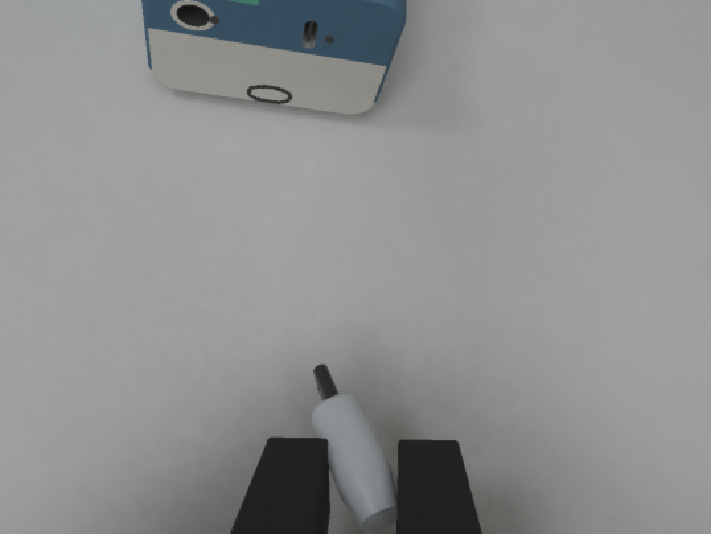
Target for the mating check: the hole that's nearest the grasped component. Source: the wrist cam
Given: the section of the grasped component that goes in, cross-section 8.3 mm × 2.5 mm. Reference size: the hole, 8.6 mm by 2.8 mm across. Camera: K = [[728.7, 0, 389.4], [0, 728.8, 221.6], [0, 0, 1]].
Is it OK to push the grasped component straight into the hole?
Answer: Not yet. Tilt the grasped component's tail end 22° to the left and 21° further from the camera, pivoting on its tip. Turn it 13° clockwise, as seen from its tail end. Shift the grasped component 6.8 mm to the left and 2.0 mm nearer to the camera. Then push it straight in.

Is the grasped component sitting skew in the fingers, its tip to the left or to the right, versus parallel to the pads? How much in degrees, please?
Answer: 24° left

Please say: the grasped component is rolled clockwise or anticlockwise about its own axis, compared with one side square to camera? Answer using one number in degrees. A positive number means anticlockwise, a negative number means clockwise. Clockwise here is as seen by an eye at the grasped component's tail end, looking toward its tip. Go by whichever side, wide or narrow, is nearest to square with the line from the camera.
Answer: -5

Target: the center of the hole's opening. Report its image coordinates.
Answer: (309, 35)

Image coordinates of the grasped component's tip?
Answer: (321, 377)

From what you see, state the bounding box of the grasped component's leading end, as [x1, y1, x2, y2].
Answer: [312, 363, 330, 390]

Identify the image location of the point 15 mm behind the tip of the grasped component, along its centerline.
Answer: (354, 454)

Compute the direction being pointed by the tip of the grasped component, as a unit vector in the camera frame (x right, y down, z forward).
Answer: [-0.39, -0.66, 0.64]

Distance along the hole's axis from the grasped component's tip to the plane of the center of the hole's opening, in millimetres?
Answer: 70.6 mm

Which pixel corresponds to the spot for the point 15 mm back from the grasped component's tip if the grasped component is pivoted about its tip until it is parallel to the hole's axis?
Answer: (316, 470)

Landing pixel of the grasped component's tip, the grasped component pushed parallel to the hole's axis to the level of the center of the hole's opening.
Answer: (341, 44)

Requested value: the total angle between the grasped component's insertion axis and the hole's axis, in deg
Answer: 30
